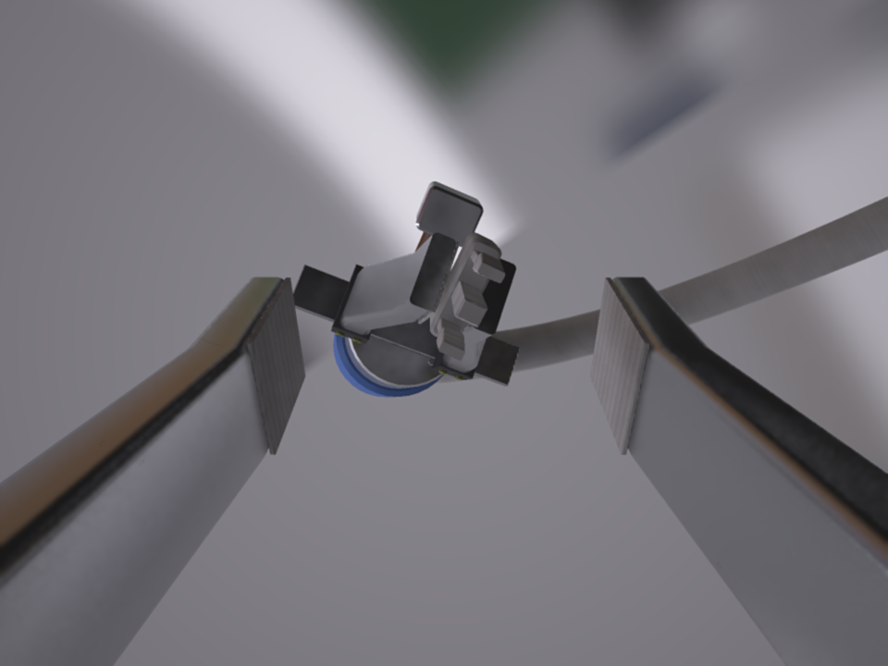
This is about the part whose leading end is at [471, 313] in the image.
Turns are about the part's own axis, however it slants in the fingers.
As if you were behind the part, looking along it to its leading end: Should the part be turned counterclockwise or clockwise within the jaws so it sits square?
Clockwise

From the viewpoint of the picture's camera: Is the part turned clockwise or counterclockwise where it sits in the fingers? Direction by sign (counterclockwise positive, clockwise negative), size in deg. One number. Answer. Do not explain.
-3

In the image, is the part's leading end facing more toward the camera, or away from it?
Toward
